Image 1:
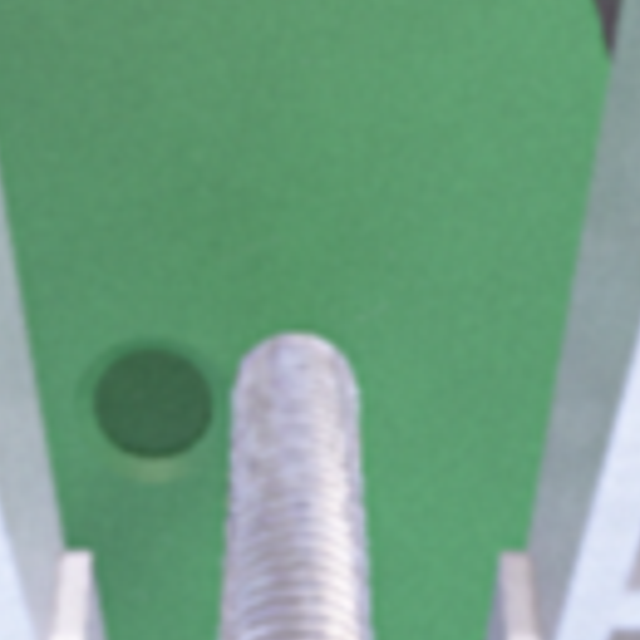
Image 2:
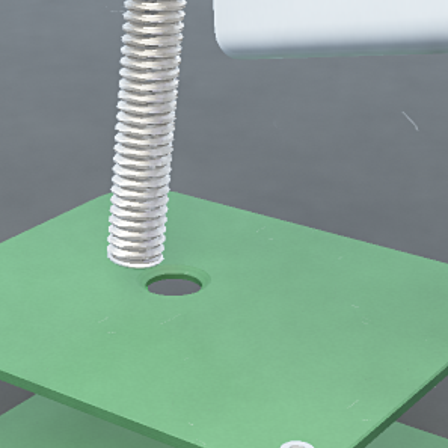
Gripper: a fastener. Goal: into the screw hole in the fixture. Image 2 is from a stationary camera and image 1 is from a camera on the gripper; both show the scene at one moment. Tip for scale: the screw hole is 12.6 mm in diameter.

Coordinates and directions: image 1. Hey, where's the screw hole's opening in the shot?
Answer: (153, 412)

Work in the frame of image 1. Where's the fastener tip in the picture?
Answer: (295, 390)

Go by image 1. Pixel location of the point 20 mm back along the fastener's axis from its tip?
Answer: (295, 498)

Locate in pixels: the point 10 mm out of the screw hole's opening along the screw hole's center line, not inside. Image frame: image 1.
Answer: (156, 464)

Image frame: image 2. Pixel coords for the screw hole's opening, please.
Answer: (173, 279)

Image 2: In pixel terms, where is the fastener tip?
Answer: (134, 258)

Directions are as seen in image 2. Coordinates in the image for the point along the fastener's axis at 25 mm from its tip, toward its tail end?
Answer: (143, 142)

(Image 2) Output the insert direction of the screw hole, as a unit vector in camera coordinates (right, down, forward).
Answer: [0.01, 0.85, 0.52]

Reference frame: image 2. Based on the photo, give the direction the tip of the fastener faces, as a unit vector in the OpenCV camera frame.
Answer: [-0.09, 0.85, 0.51]

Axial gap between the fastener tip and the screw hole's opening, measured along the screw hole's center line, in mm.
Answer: 11.4 mm

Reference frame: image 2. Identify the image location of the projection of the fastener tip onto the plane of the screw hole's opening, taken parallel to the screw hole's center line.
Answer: (136, 307)

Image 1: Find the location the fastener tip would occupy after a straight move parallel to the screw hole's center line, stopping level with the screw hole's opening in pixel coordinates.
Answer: (285, 332)

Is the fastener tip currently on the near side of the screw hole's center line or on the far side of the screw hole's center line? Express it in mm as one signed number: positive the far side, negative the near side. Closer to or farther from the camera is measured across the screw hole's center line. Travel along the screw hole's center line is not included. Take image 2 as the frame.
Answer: -13.8

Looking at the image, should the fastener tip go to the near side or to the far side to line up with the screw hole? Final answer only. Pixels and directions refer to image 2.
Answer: far side

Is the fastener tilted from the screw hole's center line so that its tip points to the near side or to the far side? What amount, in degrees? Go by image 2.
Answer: 0°
